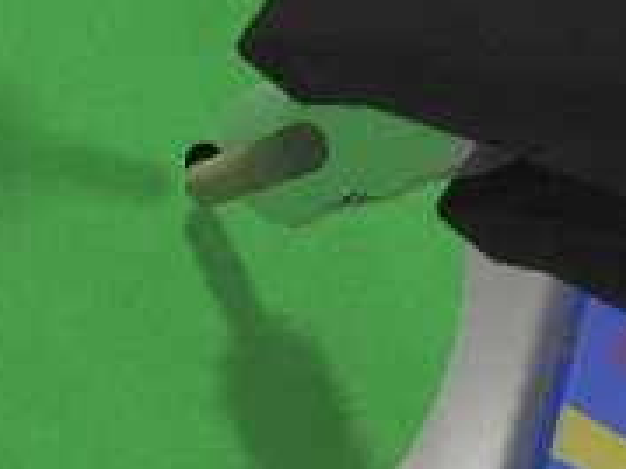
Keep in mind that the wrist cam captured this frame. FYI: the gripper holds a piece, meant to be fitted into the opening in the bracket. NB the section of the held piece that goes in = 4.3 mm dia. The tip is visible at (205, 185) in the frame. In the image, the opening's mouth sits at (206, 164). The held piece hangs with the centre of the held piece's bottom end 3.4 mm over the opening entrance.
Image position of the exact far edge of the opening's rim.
(224, 156)
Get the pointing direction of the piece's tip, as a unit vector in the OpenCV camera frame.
[-0.44, 0.24, 0.86]
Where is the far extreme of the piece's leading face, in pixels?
(223, 177)
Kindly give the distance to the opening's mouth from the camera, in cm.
15.3 cm
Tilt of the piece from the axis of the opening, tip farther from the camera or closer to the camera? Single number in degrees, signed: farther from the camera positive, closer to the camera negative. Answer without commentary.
1
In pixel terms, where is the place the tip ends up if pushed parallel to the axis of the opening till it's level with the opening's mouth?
(187, 193)
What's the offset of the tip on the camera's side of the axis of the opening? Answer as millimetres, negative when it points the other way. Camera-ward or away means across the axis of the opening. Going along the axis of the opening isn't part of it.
3
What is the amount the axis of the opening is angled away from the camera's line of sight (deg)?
32
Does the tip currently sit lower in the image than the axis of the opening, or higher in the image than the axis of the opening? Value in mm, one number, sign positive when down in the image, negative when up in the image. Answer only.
2
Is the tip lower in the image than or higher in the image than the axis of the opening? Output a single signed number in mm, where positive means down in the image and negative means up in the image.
2
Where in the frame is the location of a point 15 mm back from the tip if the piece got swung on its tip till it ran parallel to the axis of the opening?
(290, 146)
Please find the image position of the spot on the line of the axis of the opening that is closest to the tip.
(224, 156)
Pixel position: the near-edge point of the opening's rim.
(188, 172)
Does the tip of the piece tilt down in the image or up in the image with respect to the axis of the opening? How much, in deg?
2 degrees up
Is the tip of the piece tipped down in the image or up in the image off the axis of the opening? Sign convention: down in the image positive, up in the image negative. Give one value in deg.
-2
